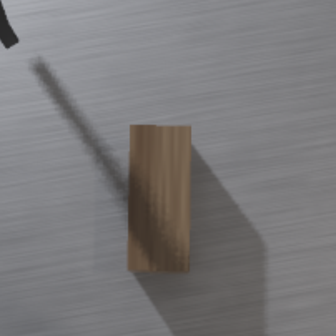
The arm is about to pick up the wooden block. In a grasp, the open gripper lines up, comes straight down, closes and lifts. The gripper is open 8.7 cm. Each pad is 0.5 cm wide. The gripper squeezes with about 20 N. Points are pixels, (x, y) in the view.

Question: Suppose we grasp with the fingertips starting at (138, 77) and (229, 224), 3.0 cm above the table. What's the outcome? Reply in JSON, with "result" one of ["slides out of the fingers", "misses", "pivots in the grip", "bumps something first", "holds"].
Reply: {"result": "slides out of the fingers"}
